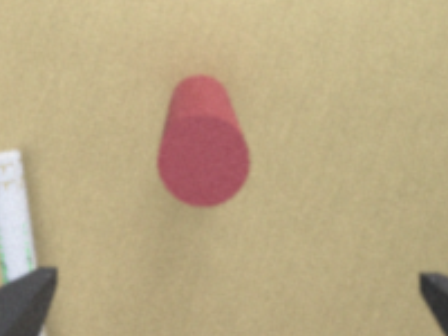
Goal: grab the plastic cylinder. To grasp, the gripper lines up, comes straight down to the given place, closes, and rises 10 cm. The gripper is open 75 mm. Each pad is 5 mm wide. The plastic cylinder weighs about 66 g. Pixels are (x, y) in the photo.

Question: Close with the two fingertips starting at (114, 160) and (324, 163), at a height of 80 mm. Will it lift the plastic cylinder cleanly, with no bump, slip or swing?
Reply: Yes.
